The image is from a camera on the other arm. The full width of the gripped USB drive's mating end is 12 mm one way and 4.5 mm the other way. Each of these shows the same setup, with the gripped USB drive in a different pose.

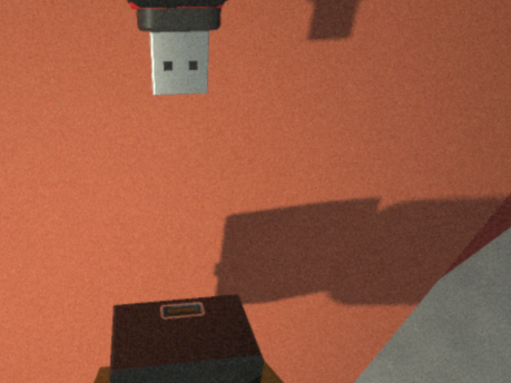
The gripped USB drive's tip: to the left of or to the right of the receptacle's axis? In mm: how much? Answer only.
0.0 mm
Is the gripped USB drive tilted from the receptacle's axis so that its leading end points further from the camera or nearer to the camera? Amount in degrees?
0 deg
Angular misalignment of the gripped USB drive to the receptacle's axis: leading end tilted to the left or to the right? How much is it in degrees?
0 deg
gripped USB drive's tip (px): (179, 93)

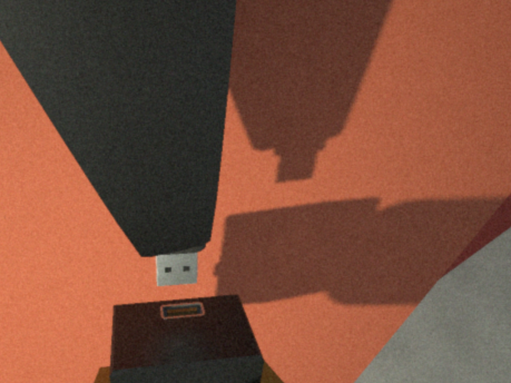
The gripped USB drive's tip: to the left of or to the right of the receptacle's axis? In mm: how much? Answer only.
left, 1.6 mm
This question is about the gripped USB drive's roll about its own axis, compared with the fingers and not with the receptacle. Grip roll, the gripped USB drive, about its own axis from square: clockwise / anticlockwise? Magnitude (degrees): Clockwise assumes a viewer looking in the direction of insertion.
0 deg
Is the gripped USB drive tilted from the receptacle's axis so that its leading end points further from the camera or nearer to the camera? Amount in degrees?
nearer, 3 deg
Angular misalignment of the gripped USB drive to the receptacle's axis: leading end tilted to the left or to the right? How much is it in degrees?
0 deg
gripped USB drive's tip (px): (176, 281)

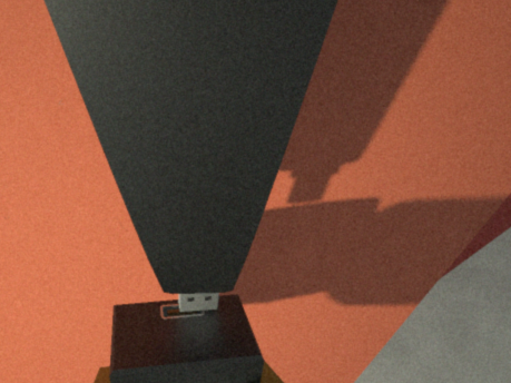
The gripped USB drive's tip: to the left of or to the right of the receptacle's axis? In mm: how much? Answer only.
right, 5.0 mm
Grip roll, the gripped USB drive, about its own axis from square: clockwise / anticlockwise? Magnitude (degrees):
anticlockwise, 6 deg
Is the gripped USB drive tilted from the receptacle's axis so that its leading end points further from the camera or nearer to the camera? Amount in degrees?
further, 8 deg
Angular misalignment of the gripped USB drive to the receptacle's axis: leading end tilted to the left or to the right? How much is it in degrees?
left, 1 deg
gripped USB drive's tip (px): (197, 305)

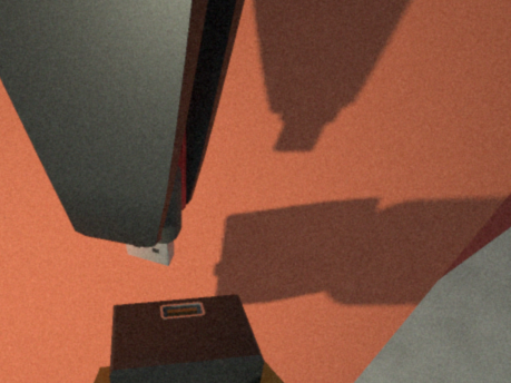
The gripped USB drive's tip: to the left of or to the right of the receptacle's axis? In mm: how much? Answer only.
left, 8.5 mm
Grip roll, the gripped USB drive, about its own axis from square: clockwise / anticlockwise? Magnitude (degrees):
anticlockwise, 1 deg
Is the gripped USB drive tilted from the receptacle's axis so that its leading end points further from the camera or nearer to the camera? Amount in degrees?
further, 20 deg
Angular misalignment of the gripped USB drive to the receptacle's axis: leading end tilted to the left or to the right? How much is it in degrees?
right, 1 deg
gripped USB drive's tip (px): (151, 254)

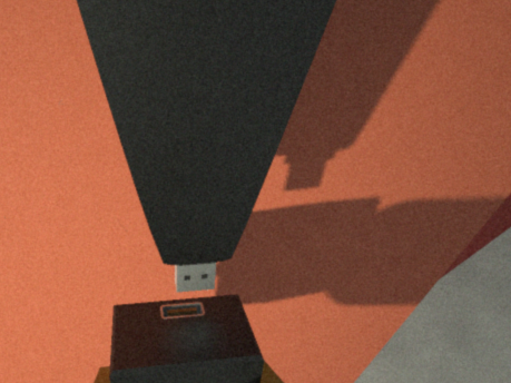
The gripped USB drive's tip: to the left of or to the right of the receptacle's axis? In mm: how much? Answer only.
right, 3.9 mm
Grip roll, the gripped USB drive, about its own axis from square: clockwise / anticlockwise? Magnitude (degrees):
0 deg
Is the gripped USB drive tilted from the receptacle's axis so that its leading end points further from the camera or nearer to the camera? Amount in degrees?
further, 2 deg
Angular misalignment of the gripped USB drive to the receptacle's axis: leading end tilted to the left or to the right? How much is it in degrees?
0 deg
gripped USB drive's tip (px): (194, 286)

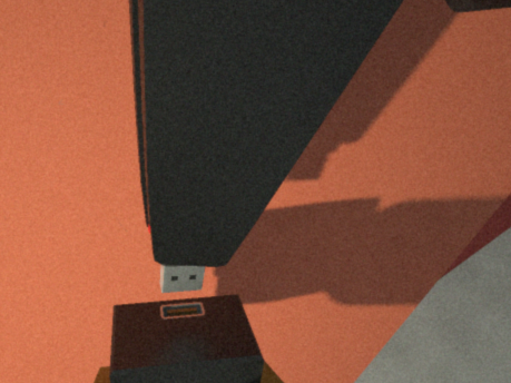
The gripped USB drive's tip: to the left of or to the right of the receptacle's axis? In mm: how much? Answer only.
left, 0.4 mm
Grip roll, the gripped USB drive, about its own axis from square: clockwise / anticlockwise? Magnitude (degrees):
0 deg
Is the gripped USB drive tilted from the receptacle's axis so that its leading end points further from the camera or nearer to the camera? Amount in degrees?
further, 5 deg
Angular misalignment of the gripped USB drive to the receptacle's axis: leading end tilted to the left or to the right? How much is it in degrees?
left, 5 deg
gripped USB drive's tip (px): (180, 286)

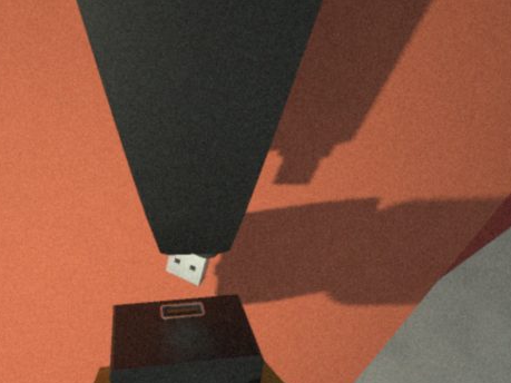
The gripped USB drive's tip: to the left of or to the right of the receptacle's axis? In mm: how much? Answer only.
right, 1.0 mm
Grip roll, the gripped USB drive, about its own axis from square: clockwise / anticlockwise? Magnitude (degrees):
clockwise, 30 deg
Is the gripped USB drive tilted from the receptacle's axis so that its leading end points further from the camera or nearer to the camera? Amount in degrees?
further, 2 deg
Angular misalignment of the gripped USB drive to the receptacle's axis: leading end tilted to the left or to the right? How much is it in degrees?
left, 11 deg
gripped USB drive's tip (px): (184, 275)

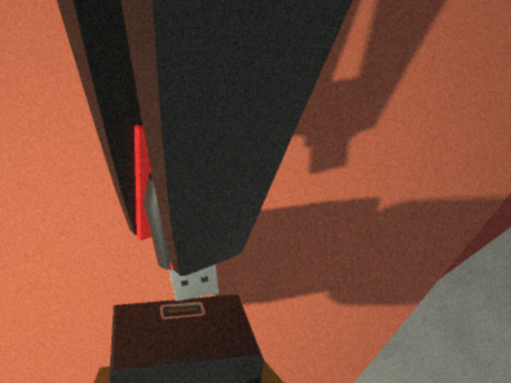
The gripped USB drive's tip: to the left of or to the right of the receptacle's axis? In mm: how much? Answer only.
right, 4.2 mm
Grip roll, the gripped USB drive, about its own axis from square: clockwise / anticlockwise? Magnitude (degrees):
clockwise, 29 deg
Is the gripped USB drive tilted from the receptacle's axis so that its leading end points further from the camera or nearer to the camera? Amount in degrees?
further, 1 deg
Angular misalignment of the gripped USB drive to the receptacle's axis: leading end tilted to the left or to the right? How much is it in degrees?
right, 8 deg
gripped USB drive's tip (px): (196, 292)
